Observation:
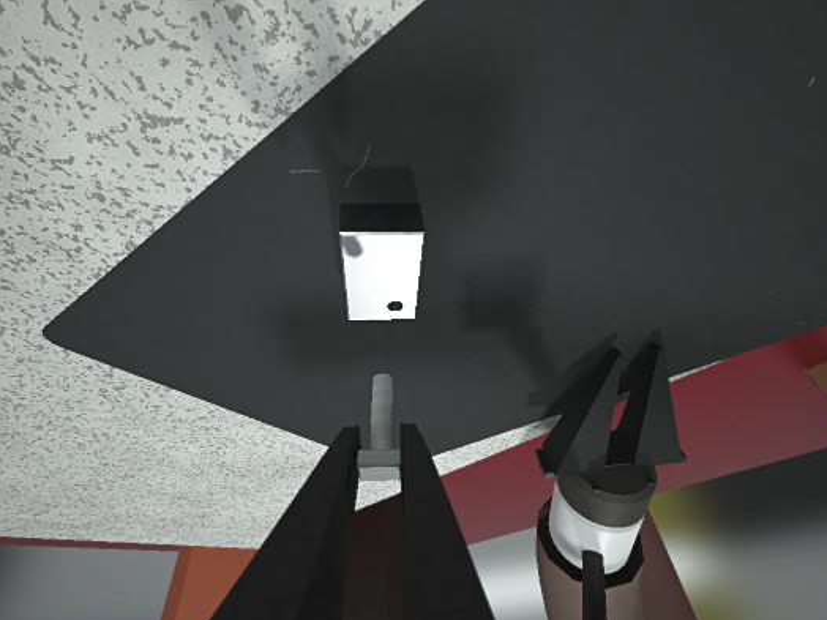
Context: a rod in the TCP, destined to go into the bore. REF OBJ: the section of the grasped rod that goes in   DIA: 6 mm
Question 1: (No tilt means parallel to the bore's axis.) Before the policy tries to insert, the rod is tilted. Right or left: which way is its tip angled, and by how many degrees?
Right, 4 degrees

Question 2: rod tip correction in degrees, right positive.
-4

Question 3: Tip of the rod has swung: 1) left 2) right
2

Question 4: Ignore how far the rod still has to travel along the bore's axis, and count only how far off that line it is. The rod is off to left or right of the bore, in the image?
Left

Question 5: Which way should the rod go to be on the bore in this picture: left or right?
right
